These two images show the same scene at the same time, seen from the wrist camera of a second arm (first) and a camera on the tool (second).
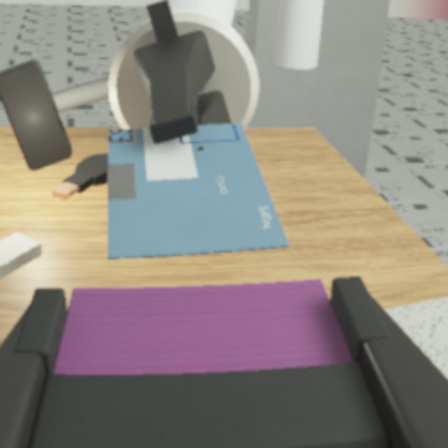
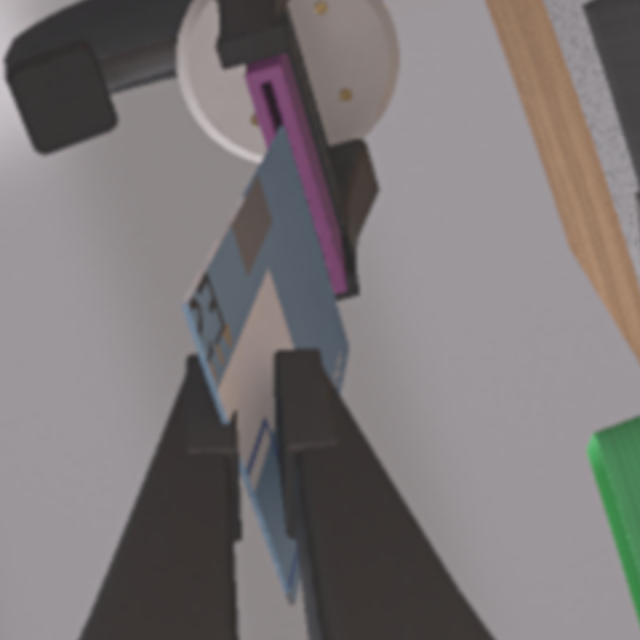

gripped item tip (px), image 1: [199, 253]
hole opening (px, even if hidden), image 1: [198, 300]
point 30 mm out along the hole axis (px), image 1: [193, 244]
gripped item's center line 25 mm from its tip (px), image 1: [190, 208]
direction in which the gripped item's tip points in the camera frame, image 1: [0.07, 0.38, -0.92]
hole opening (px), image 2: [297, 187]
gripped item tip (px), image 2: [316, 241]
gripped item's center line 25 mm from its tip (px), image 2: [301, 289]
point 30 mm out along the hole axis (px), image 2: [299, 237]
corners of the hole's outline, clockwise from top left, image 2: [260, 84], [271, 81], [332, 283], [322, 286]
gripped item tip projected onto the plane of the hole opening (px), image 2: [313, 189]
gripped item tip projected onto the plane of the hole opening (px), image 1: [204, 311]
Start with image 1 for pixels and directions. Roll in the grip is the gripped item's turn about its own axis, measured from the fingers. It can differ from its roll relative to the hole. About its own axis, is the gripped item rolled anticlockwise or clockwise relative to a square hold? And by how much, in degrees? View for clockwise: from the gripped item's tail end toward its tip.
anticlockwise, 15°
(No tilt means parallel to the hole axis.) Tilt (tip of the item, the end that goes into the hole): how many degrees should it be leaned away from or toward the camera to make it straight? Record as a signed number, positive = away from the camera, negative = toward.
-8°
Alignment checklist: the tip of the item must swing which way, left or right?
left
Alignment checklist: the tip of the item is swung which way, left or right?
right
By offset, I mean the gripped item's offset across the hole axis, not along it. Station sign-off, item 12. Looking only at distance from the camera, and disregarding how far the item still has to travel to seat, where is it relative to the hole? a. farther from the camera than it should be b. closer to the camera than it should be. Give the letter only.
a
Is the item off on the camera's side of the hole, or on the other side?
the other side
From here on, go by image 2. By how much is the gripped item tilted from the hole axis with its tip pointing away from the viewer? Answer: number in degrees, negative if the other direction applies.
2
